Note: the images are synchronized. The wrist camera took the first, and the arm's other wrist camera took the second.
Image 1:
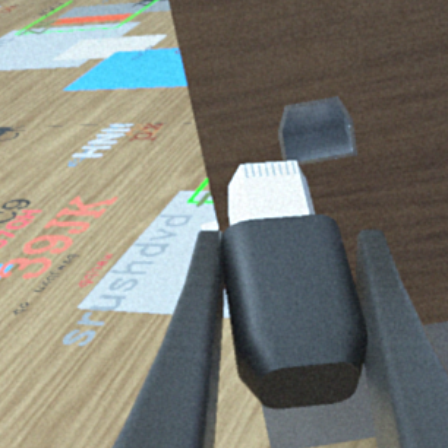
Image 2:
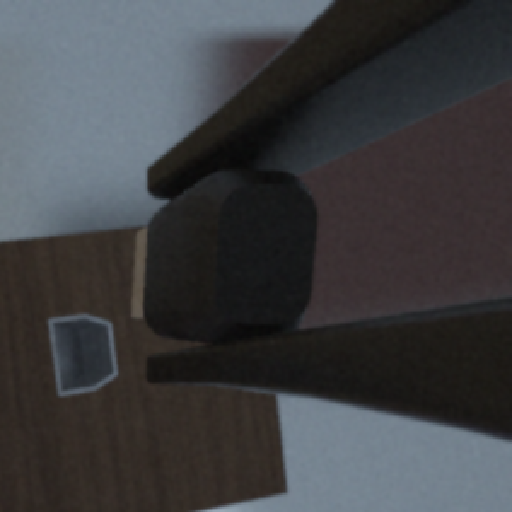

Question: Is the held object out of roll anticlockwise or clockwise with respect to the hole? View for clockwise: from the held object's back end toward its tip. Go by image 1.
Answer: clockwise
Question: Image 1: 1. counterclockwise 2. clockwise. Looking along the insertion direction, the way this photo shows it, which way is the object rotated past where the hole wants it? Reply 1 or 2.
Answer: 2
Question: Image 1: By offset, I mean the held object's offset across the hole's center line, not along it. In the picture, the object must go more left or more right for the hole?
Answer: More right
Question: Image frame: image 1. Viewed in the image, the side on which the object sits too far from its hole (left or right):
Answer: Left
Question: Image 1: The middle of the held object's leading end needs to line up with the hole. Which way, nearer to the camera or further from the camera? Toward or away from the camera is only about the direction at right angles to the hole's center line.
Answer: further
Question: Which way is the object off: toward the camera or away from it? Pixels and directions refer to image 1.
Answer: Toward the camera, 4.0 mm.
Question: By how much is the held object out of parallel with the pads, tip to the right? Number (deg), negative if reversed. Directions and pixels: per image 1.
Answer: -8
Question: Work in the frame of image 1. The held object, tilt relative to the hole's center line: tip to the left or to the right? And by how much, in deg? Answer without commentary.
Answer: left, 2 deg
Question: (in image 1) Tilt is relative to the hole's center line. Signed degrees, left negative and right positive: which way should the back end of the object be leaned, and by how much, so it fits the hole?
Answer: -2°
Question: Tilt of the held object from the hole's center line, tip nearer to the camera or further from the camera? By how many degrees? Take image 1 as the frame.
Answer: nearer, 18 deg
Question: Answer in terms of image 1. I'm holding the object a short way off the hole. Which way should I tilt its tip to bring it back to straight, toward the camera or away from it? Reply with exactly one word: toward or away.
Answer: away
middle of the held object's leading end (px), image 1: [267, 187]
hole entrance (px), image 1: [316, 131]
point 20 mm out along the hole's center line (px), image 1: [325, 168]
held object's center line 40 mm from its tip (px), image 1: [301, 352]
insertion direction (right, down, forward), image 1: [-0.05, -0.48, 0.88]
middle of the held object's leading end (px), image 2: [169, 276]
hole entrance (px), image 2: [84, 353]
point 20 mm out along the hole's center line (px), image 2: [126, 349]
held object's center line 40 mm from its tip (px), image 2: [245, 259]
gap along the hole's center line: 32.1 mm
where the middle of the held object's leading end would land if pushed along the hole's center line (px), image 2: [92, 296]
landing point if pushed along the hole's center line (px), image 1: [260, 125]
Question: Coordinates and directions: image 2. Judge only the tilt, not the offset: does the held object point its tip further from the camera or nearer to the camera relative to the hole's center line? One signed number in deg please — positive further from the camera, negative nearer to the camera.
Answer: 18
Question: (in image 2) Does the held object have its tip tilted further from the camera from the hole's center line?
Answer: yes
